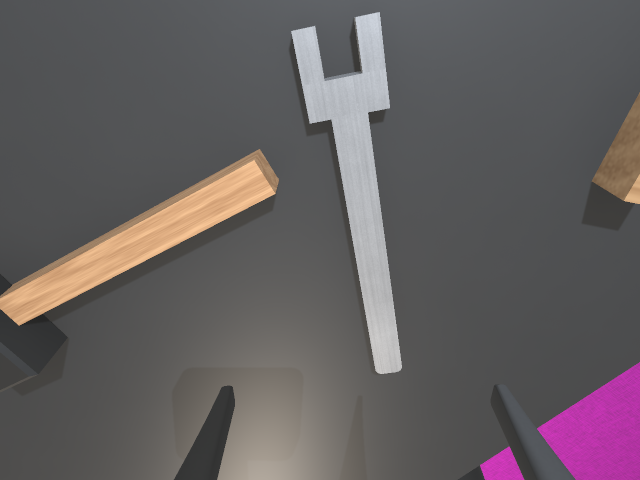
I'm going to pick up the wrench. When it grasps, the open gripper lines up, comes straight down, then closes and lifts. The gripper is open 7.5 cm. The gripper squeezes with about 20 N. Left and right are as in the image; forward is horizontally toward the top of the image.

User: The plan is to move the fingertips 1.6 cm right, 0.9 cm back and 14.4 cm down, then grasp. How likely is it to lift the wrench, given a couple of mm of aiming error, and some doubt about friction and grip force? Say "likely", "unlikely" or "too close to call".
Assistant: too close to call

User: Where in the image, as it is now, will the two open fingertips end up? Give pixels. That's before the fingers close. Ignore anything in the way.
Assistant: [306, 214] and [430, 213]

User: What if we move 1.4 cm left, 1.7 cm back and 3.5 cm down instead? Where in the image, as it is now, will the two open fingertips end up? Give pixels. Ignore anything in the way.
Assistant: [220, 352] and [415, 351]

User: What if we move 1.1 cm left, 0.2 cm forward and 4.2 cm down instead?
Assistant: [224, 302] and [422, 300]

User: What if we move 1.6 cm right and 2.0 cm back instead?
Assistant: [291, 440] and [531, 439]

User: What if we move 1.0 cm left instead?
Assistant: [201, 394] and [458, 393]

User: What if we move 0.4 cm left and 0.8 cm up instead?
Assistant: [214, 417] and [487, 416]

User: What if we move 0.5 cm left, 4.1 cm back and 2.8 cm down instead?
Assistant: [244, 410] and [433, 409]

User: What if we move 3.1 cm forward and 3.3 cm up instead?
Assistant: [183, 422] and [589, 420]
